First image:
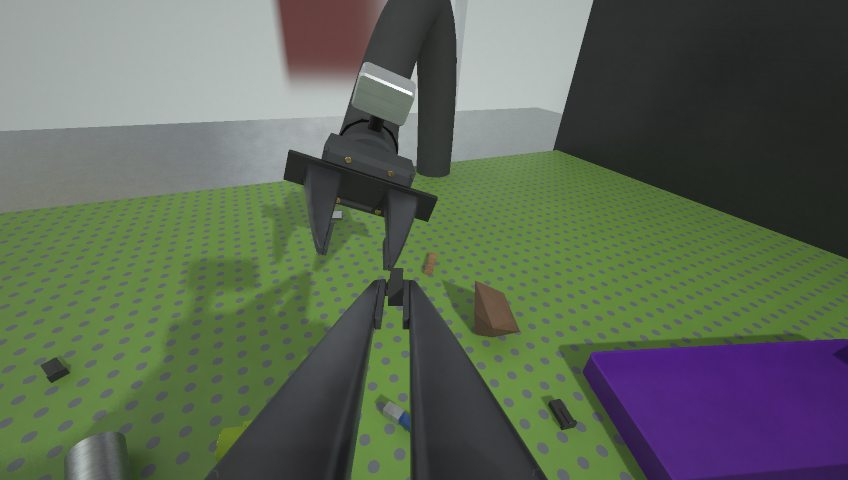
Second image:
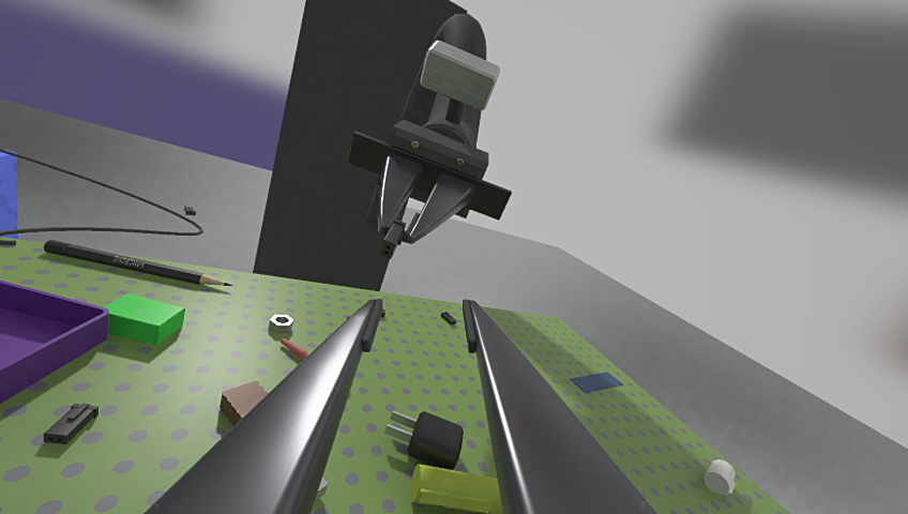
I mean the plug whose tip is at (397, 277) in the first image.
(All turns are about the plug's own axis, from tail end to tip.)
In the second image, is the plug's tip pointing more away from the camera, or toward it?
toward

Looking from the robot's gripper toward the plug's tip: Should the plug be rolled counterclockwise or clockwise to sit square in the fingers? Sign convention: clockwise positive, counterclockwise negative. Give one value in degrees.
0
